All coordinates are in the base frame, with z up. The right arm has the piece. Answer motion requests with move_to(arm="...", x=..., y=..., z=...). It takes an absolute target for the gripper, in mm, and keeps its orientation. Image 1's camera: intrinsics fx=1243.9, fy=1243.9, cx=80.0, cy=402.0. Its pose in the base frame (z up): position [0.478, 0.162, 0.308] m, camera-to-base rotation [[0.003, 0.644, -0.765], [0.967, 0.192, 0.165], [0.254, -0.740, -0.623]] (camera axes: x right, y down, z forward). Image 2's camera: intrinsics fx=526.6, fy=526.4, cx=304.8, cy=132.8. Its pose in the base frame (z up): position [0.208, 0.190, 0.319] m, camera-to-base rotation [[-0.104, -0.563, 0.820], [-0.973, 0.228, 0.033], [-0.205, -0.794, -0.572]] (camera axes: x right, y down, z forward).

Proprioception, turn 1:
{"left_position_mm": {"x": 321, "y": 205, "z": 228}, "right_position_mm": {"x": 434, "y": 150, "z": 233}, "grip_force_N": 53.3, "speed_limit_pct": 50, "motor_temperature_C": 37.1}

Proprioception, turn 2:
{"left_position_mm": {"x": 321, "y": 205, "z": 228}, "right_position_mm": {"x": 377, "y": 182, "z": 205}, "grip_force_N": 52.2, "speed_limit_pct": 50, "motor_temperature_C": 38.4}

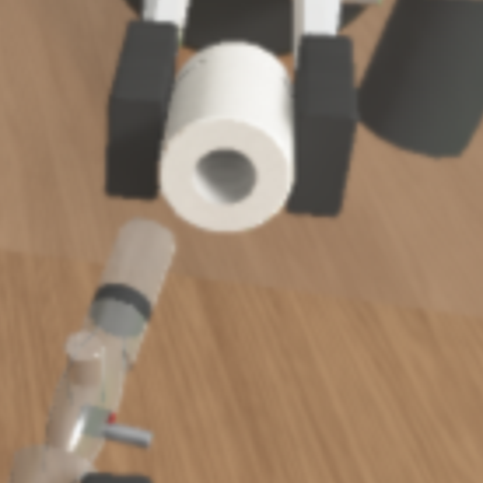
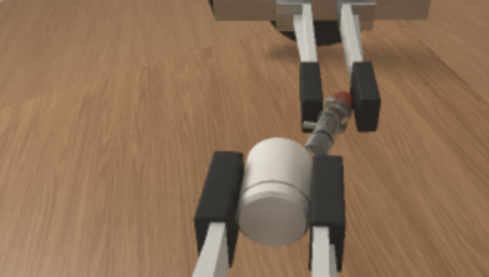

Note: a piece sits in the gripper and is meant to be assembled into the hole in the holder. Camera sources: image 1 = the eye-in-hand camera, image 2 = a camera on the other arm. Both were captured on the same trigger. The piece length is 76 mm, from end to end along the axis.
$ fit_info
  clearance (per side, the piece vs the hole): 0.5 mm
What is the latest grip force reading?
52.2 N
